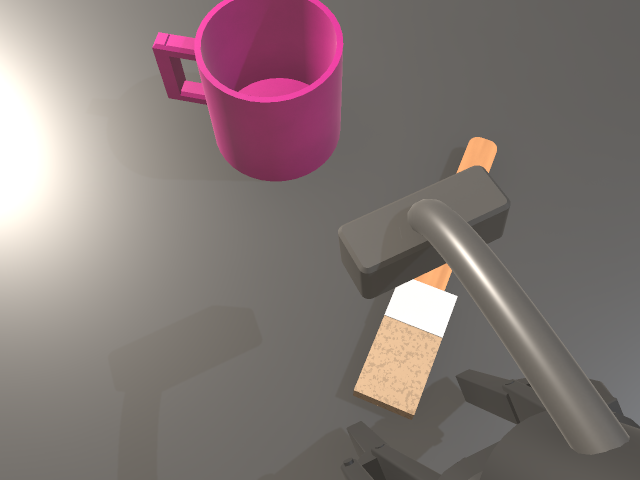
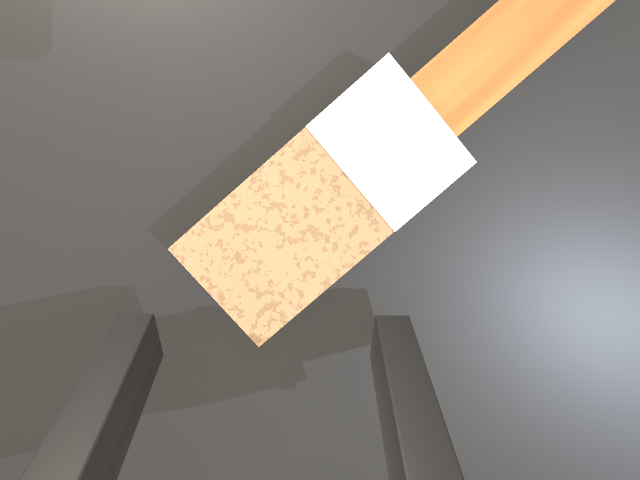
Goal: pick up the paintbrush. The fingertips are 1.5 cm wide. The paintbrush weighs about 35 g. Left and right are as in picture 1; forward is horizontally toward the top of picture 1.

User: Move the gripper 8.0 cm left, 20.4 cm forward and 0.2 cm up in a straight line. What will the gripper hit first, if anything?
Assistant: The paintbrush
